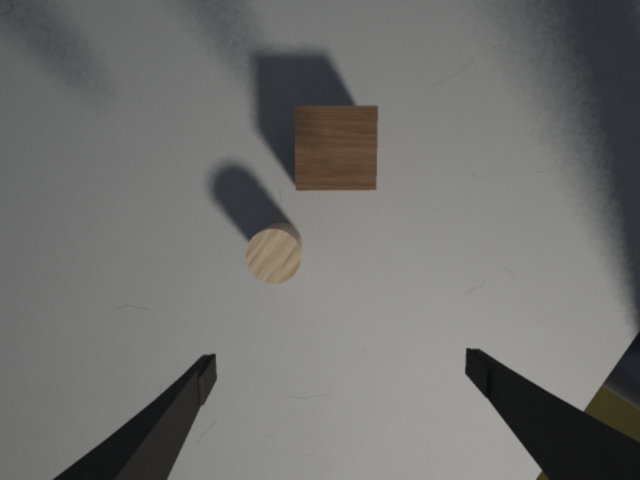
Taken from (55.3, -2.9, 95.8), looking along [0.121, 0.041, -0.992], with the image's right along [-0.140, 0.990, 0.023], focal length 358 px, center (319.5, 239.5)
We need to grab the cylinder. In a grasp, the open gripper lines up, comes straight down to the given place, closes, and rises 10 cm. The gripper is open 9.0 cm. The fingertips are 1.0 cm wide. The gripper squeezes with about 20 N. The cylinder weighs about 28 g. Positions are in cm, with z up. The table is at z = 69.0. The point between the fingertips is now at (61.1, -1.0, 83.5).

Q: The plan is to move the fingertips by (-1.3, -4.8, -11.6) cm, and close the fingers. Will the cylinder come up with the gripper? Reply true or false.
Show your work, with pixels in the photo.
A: Open fingertips: (192, 257) and (327, 255)
Their height above the table: 2.9 cm
Way in: clear.
The fingers overlap it by 2.2 cm from their tips.
Width at the pads: 3.3 cm
Once gripped, the pads press on it head-on.
Weight: about 28 g
Center of mass: (277, 250), 0.4 cm horizontally from the middle of where it's gripped
The pads can hold that.
Answer: true
